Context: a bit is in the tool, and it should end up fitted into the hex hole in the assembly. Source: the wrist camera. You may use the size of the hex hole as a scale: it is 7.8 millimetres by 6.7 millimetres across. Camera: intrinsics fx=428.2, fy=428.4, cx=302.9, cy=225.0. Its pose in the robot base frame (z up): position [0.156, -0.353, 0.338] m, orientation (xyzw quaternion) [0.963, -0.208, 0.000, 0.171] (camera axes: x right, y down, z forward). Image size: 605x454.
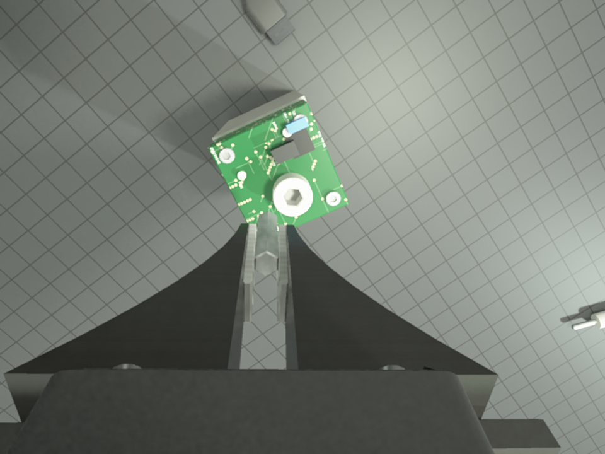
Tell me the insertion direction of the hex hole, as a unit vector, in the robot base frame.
[0.00, 0.00, -1.00]
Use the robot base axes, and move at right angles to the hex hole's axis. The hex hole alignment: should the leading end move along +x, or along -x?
+x
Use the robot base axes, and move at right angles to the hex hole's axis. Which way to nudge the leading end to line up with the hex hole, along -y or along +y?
-y
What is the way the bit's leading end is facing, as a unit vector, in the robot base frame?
[0.00, 0.00, -1.00]
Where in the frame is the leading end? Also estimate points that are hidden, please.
(267, 220)
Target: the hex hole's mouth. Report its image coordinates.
(292, 197)
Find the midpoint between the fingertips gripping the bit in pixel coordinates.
(267, 242)
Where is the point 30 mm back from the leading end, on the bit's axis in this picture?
(266, 256)
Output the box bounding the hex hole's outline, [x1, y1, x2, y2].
[283, 188, 302, 206]
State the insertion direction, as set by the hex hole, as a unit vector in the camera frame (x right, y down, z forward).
[-0.07, -0.33, 0.94]
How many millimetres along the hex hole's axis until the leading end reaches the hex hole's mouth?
23.9 mm
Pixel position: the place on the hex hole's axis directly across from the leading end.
(296, 216)
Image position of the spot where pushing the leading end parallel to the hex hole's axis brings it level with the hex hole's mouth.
(268, 200)
